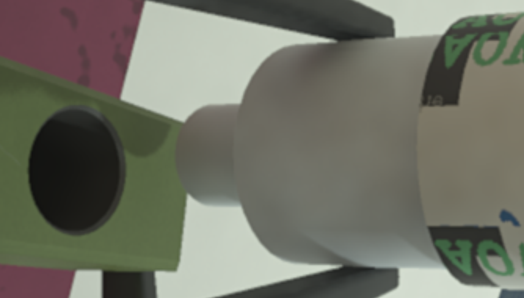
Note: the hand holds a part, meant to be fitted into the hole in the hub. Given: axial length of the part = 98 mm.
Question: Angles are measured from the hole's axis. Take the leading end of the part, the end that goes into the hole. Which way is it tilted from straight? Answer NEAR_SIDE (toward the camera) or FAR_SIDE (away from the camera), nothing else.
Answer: FAR_SIDE
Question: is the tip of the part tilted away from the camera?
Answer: yes
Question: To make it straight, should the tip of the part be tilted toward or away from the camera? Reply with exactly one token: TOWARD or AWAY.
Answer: TOWARD
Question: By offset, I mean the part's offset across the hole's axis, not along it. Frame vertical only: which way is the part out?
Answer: Toward the top
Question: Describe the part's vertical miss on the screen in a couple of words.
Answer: Too far up
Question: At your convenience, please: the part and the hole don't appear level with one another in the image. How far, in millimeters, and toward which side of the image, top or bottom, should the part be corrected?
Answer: Toward the bottom, 2.0 mm
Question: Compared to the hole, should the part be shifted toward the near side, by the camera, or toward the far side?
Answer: Toward the near side, 20.0 mm.
